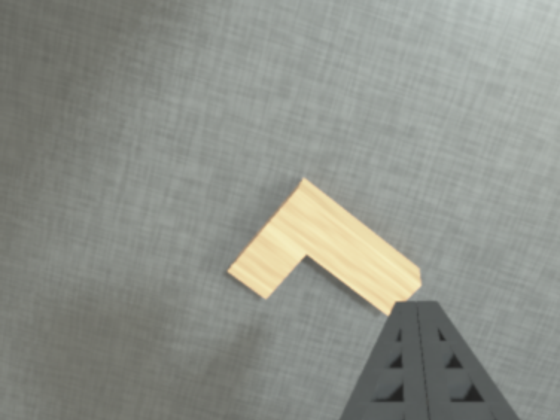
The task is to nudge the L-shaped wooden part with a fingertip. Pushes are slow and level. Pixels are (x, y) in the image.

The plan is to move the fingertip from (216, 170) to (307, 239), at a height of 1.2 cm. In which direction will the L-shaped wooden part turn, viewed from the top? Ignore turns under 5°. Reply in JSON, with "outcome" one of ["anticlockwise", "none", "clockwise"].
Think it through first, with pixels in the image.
In the image, it goes mostly right.
The center of mass is at (324, 249).
The push's line passes through the center of mass.
Pushing right, through the center of mass, slides it with almost no turn.
Answer: {"outcome": "none"}
